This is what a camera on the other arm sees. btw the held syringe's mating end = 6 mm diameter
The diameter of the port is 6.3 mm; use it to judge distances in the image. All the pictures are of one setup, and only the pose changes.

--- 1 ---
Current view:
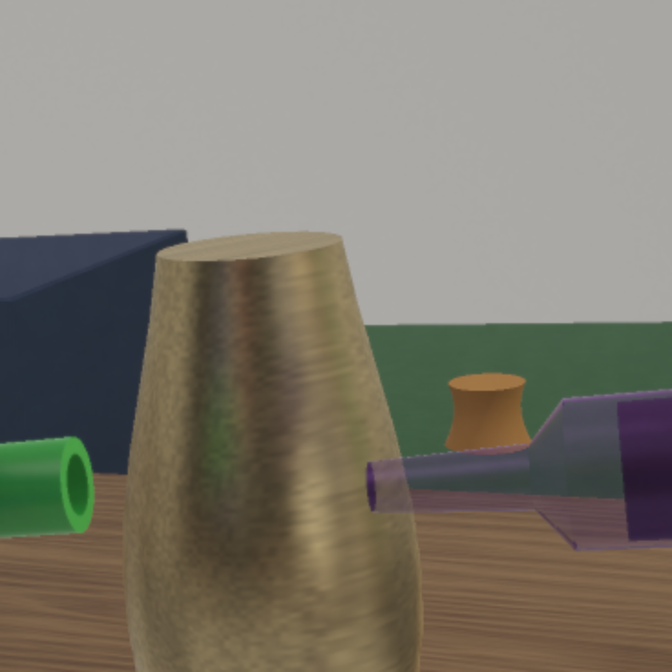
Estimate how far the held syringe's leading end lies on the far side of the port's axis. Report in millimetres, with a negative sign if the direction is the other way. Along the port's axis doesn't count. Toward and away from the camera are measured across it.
+0.6
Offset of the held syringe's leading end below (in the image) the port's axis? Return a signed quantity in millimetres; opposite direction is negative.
+2.3
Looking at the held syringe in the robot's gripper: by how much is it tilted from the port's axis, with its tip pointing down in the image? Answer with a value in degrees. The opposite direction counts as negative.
-1
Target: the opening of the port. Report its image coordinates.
(77, 484)

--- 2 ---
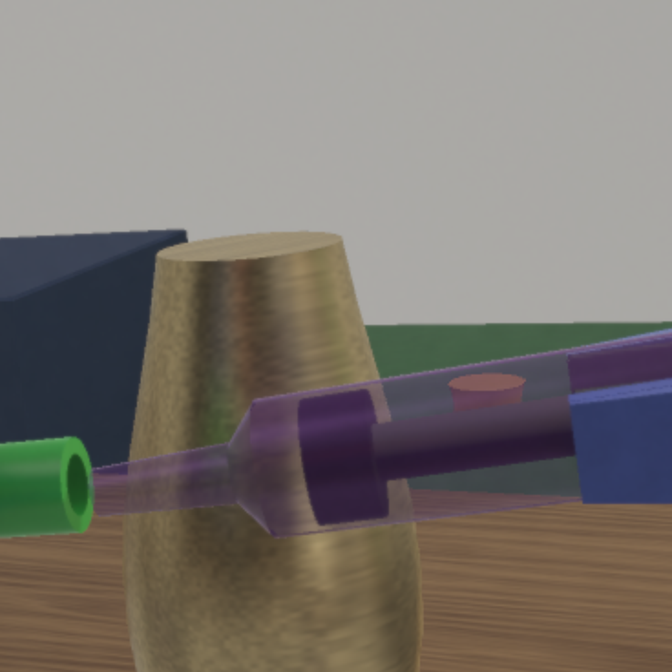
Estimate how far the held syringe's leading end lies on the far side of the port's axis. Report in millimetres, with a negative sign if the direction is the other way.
-1.2
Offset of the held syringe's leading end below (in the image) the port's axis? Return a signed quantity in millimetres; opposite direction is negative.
+0.9
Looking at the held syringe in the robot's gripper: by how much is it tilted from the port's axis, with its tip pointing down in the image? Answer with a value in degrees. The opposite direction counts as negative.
+4
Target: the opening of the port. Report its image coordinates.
(77, 484)

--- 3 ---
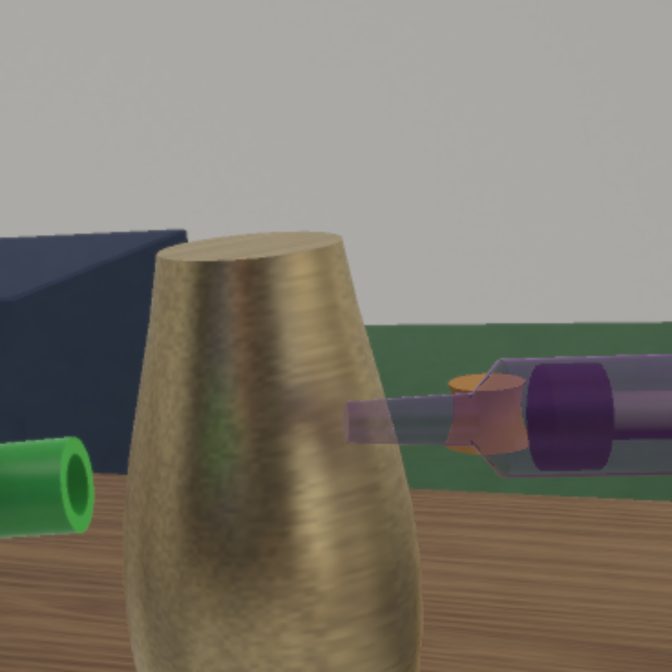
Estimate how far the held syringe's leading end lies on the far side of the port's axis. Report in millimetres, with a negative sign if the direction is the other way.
+29.9
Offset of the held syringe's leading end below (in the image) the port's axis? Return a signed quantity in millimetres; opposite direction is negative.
-4.2
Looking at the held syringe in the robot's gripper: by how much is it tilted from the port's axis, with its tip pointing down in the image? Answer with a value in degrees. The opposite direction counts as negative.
-4
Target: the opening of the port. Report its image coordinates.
(77, 484)

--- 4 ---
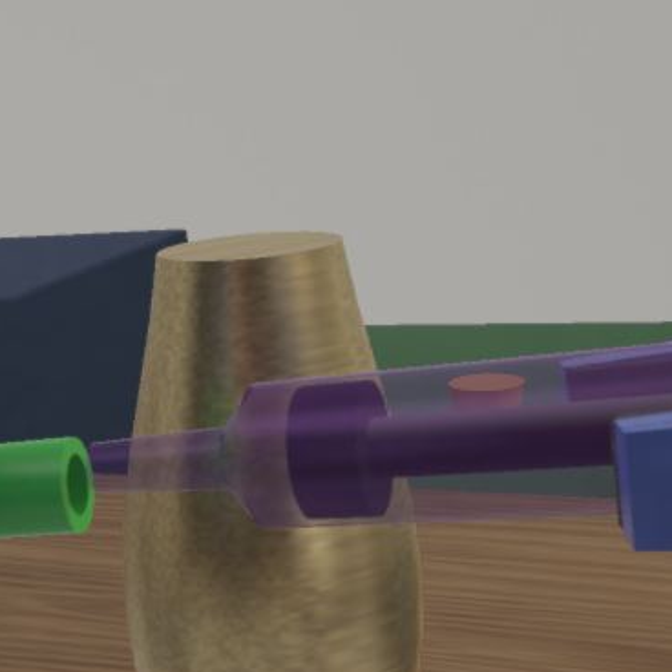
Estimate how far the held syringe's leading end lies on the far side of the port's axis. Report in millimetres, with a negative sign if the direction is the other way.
-3.4
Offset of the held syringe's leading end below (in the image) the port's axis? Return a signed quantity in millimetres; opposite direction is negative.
-1.6
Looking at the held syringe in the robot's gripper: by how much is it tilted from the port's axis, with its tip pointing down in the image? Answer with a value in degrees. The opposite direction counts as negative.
-1
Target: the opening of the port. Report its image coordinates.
(77, 484)

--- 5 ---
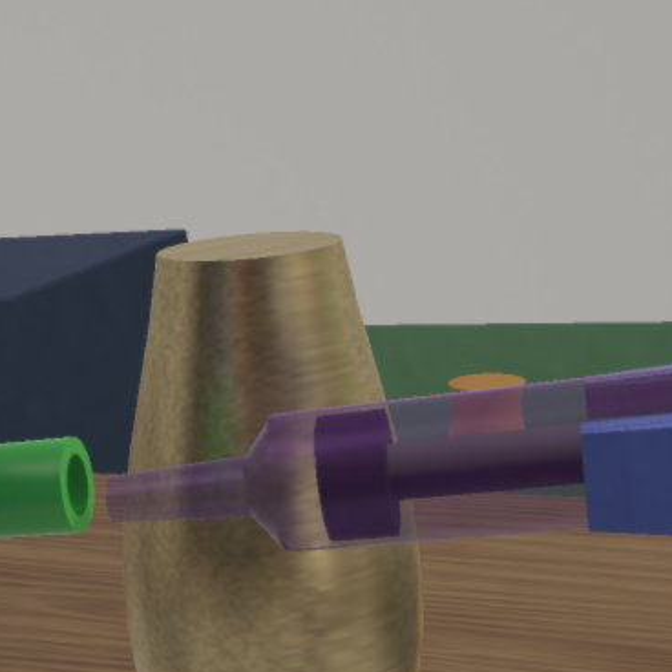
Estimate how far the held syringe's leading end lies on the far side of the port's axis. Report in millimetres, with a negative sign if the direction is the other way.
+1.7
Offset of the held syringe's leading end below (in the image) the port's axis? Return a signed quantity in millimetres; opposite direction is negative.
+1.8
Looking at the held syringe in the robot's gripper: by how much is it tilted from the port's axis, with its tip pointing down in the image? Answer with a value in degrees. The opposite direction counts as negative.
+1
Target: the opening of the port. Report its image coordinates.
(77, 484)
